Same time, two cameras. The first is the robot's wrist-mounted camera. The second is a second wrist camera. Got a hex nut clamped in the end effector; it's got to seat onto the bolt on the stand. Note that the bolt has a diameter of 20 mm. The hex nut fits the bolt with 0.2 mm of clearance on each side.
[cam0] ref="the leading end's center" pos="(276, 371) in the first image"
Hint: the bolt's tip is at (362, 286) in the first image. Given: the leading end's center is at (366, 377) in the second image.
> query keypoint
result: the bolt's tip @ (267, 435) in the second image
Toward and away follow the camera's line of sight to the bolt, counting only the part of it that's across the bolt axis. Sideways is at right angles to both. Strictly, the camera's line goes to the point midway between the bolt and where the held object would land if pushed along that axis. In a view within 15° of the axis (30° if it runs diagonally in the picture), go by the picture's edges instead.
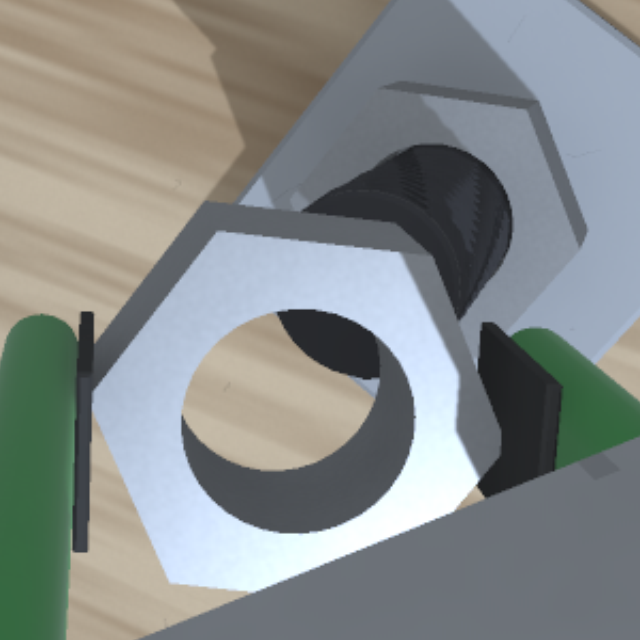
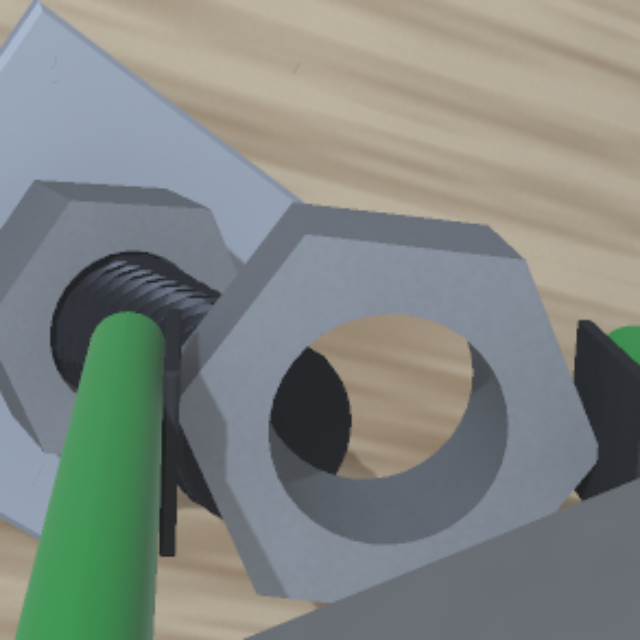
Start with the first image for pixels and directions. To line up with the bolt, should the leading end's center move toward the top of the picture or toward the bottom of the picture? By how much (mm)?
7.5 mm up
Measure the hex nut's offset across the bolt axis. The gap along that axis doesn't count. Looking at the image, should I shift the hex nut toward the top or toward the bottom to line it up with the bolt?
Shift it toward the top of the image.
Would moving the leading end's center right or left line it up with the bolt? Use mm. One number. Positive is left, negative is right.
-6.7
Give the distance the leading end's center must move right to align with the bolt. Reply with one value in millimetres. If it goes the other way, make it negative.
+6.7
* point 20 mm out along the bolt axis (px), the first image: (317, 327)
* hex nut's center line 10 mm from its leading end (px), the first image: (288, 400)
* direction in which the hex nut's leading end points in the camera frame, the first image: [-0.01, -0.20, 0.98]
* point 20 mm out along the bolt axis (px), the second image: (358, 504)
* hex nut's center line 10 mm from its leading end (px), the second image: (378, 407)
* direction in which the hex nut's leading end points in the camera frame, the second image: [-0.01, -0.20, 0.98]
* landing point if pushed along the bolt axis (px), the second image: (330, 356)
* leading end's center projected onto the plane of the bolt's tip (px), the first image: (295, 353)
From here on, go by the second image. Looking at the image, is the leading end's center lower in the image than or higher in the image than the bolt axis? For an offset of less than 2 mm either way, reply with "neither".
higher
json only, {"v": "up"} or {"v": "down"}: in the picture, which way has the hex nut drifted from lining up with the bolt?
{"v": "up"}
